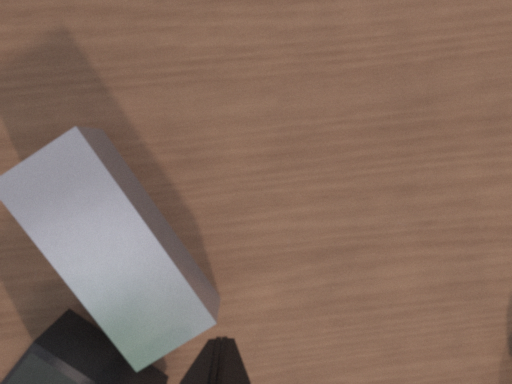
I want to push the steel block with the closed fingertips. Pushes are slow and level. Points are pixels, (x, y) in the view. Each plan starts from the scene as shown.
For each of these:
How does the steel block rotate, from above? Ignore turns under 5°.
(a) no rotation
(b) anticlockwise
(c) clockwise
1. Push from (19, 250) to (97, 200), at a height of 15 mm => c
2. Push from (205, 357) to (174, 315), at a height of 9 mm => a
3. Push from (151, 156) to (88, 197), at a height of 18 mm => b
